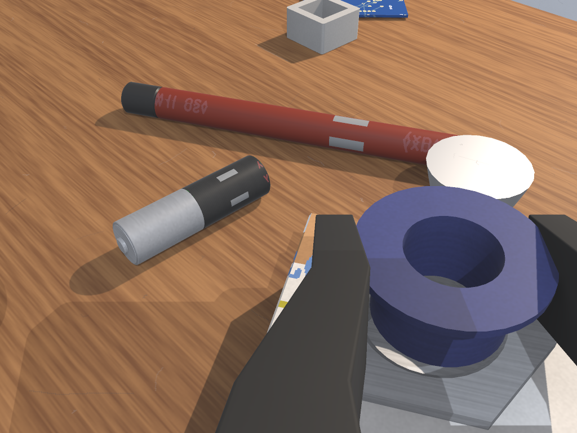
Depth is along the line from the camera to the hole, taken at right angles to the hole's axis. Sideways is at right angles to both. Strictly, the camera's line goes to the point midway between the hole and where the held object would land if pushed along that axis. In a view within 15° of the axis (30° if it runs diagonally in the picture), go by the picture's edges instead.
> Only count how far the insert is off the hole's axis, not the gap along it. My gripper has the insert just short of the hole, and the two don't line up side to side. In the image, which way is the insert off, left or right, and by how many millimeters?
Right, 1.4 mm
